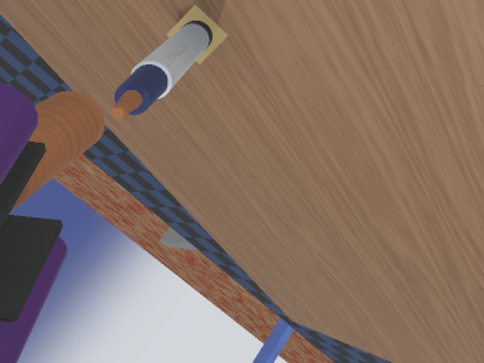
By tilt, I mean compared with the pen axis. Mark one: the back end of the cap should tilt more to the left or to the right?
right
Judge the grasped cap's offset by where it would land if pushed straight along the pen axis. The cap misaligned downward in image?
No
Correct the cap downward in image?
Yes
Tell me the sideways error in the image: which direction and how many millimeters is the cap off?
Left, 6 mm
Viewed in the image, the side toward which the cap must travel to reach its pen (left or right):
Right
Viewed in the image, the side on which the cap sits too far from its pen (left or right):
Left
